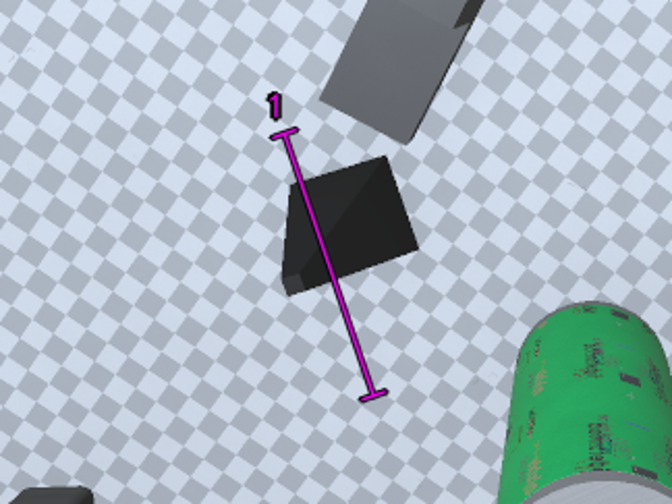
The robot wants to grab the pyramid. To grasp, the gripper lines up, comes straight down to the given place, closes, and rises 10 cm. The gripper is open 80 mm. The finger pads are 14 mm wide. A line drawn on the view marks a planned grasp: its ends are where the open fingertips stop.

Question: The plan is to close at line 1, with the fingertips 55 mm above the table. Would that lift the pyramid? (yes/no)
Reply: yes
